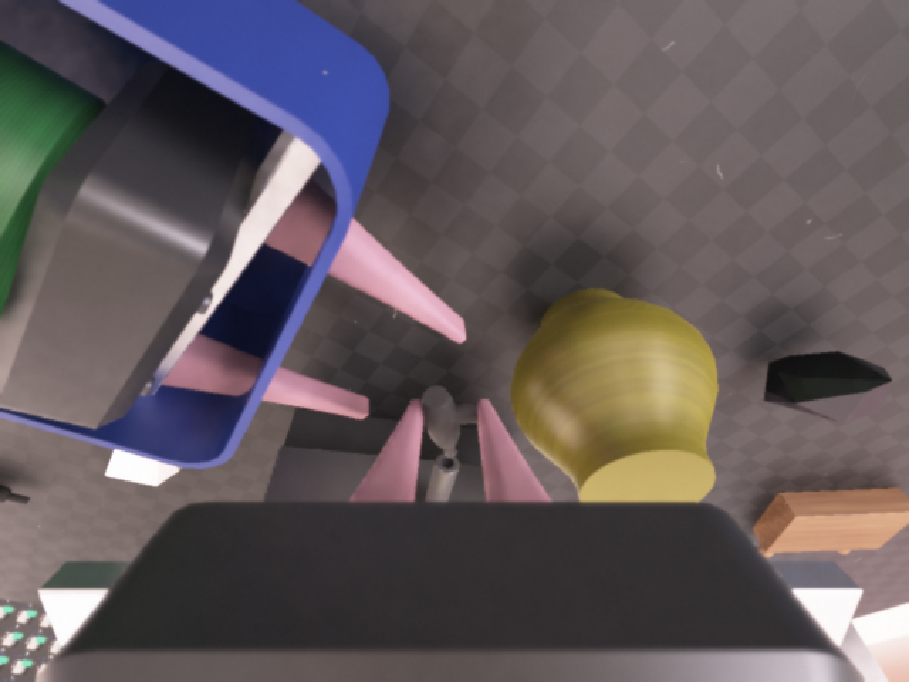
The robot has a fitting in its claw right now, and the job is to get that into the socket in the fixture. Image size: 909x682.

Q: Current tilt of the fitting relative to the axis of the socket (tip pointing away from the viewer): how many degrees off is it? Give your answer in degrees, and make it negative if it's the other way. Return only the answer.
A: +14.5
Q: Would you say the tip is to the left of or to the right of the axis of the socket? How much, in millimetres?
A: 0.0 mm
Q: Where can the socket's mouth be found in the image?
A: (447, 462)
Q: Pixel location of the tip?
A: (450, 452)
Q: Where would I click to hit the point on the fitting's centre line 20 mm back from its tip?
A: (442, 421)
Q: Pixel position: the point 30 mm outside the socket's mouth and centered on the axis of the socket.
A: (465, 402)
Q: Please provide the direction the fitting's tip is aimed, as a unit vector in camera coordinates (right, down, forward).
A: [0.12, 0.63, 0.77]
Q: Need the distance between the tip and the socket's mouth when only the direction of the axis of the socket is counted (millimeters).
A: 5.5 mm
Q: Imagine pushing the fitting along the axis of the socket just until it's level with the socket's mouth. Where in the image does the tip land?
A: (447, 462)
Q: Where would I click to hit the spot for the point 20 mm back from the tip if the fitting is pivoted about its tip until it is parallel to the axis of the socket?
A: (462, 412)
